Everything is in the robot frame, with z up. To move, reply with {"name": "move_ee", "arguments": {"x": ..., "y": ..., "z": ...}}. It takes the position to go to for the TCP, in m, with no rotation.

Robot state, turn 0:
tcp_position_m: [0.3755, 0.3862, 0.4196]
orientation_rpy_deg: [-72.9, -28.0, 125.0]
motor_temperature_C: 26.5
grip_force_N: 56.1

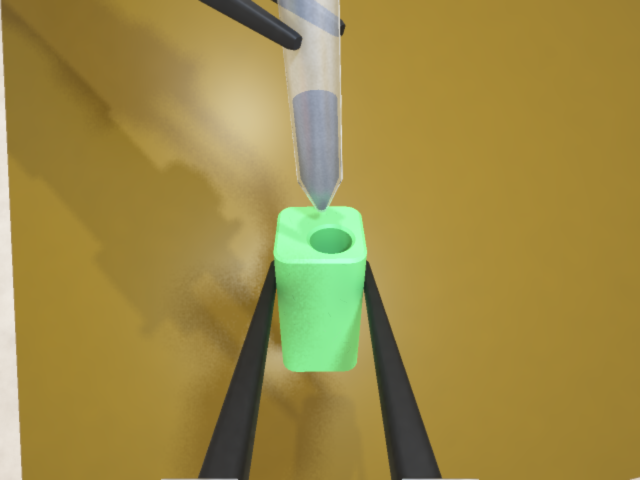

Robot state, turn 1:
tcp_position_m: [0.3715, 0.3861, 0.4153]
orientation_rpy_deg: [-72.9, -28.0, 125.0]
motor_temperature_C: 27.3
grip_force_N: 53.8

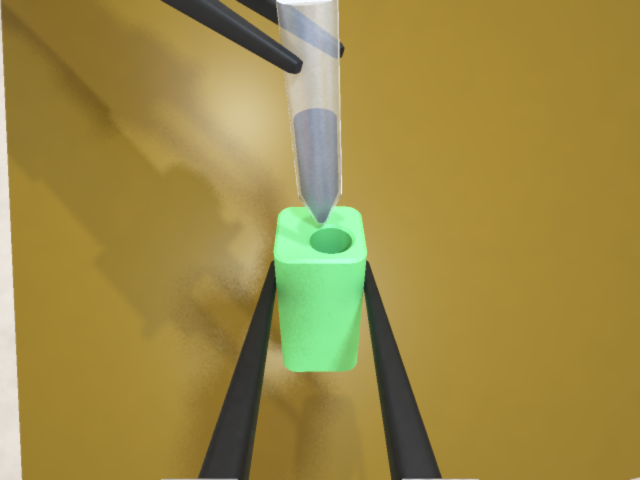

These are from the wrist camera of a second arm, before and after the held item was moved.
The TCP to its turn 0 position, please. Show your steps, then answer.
Now at [0.3715, 0.3861, 0.4153]
Move by [0.0040, 0.0001, 0.0043]
x: 0.3715 + 0.0040 = 0.3755
y: 0.3861 + 0.0001 = 0.3862
z: 0.4153 + 0.0043 = 0.4196
So: {"name": "move_ee", "arguments": {"x": 0.3755, "y": 0.3862, "z": 0.4196}}

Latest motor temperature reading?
27.3 C

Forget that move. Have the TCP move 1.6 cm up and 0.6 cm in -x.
{"name": "move_ee", "arguments": {"x": 0.3655, "y": 0.3861, "z": 0.4313}}
